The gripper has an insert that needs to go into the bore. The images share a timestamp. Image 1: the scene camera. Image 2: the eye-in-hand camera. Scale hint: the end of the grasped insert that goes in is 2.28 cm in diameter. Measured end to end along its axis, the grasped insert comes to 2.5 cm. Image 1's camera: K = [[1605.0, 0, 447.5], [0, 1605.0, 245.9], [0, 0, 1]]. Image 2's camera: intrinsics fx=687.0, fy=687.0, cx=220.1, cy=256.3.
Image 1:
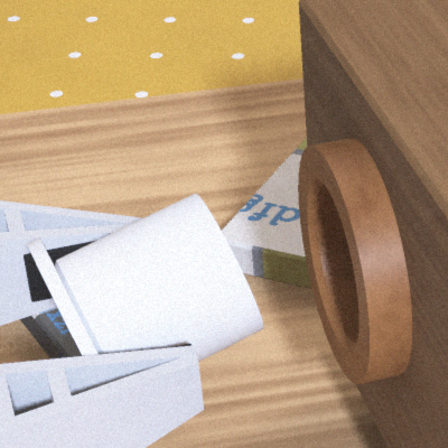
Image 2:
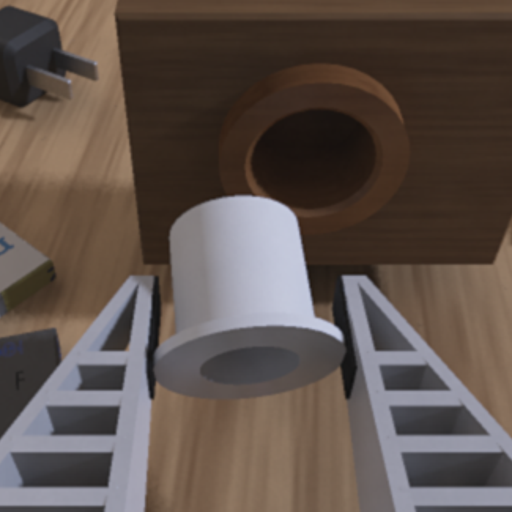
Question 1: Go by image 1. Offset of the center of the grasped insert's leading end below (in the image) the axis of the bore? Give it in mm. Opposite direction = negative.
-3.6
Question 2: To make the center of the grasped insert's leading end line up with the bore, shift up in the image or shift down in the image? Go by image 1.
Down
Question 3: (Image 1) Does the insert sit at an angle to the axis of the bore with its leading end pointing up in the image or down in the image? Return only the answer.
Up
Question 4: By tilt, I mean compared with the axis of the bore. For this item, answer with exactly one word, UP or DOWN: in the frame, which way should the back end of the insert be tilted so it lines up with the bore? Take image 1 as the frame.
UP
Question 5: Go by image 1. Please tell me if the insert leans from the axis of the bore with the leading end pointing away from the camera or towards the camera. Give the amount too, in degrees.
Towards, 4°
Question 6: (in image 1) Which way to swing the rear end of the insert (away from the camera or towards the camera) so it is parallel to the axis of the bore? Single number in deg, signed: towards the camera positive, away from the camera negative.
4
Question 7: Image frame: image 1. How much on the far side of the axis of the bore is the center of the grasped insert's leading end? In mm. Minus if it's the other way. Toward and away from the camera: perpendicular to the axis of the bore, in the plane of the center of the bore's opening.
15.5
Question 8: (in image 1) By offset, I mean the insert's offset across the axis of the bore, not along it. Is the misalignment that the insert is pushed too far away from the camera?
Yes
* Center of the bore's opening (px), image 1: (332, 265)
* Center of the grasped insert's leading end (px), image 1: (229, 261)
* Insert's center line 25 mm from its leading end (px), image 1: (75, 337)
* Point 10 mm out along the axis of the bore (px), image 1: (264, 279)
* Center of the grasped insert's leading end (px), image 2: (233, 233)
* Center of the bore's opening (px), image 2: (313, 166)
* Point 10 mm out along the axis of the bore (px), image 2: (319, 201)
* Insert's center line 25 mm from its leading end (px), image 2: (249, 365)
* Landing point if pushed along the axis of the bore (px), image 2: (232, 190)
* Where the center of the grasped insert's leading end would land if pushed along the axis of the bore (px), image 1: (305, 246)
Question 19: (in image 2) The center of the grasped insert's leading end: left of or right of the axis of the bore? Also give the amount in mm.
Left, 15.4 mm
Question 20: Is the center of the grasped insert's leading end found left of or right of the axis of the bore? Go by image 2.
Left
